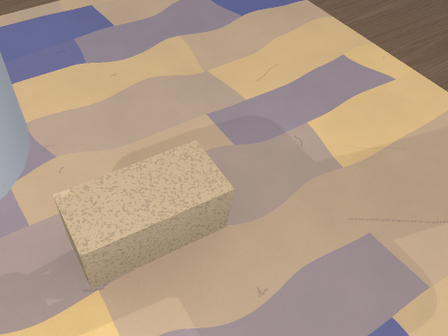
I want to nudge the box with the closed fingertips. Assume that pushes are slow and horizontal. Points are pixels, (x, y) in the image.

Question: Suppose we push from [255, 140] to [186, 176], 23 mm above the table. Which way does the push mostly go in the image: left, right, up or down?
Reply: left

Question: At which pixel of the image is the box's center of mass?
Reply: [145, 211]

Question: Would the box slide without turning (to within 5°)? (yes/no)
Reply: yes
